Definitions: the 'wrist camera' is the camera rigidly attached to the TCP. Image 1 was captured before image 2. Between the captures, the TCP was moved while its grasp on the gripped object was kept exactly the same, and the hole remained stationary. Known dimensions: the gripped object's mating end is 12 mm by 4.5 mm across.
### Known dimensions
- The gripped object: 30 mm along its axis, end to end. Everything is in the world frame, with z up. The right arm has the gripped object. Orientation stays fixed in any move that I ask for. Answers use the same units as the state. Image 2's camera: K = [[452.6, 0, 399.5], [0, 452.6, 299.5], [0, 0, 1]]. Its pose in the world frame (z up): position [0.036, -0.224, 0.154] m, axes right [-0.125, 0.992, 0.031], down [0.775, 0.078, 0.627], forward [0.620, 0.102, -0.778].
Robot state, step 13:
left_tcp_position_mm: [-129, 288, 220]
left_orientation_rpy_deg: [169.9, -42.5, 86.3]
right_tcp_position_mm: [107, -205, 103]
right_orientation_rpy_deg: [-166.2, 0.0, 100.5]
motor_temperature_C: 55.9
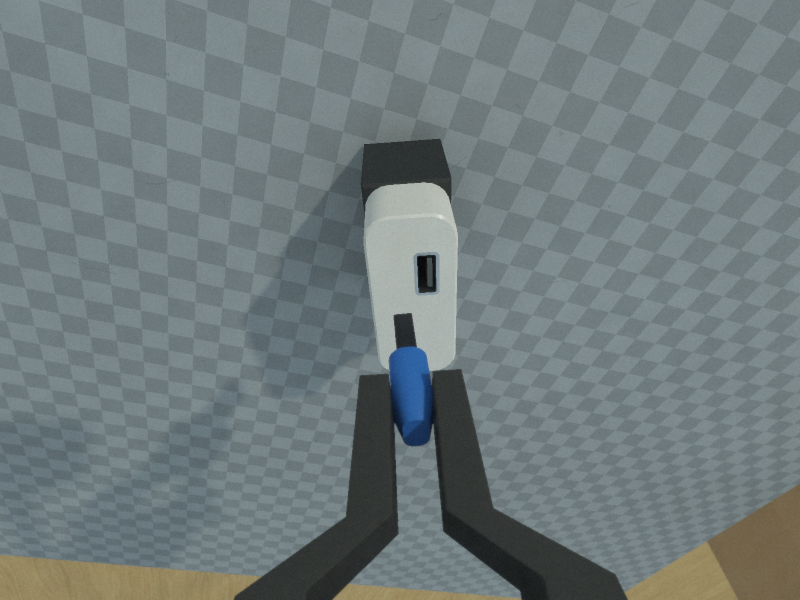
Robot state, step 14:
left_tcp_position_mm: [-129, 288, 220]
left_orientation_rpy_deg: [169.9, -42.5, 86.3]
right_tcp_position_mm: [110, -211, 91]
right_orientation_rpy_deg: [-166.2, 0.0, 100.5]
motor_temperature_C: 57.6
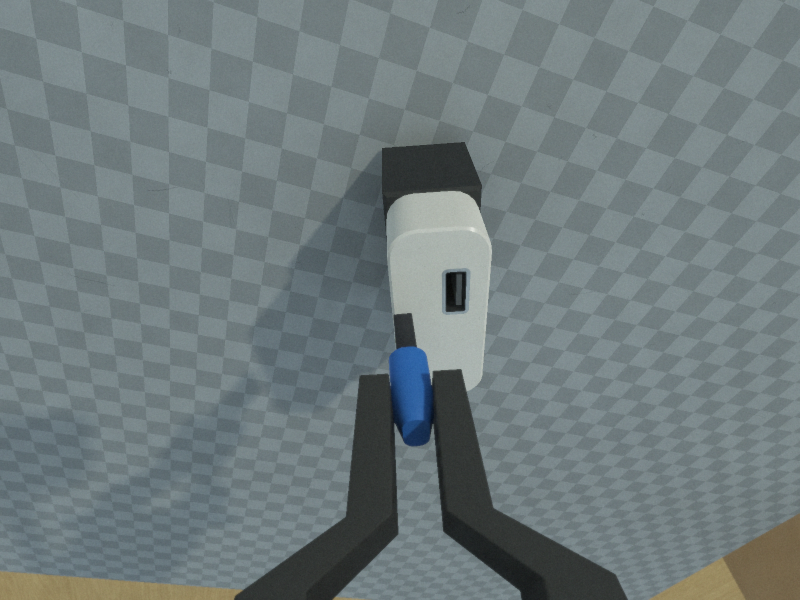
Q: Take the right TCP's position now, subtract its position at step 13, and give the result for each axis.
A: [3, -6, -12]
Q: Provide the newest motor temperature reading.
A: 57.6 C
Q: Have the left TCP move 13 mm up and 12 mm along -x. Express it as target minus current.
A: [-12, 0, 13]
